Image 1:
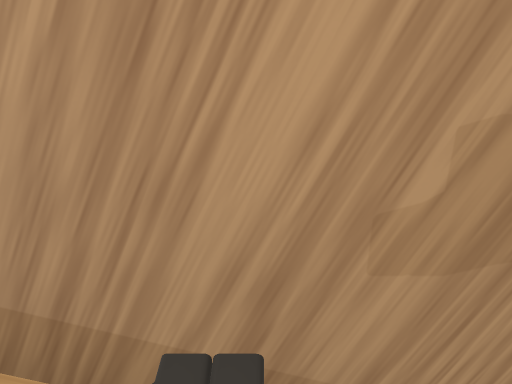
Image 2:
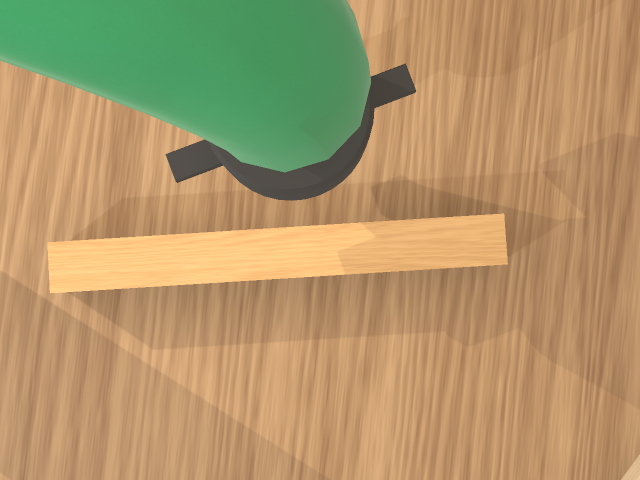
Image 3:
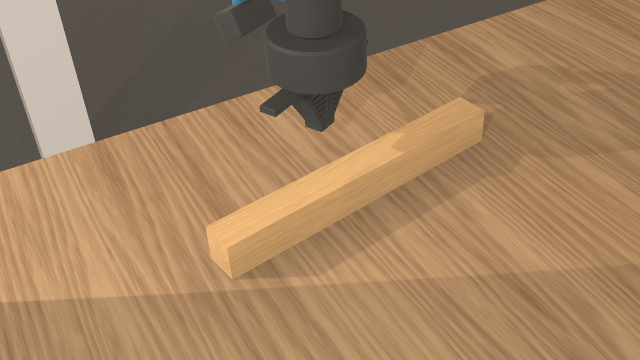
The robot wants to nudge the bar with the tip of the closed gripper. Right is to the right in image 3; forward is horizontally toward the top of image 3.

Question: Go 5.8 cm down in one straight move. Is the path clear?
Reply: No
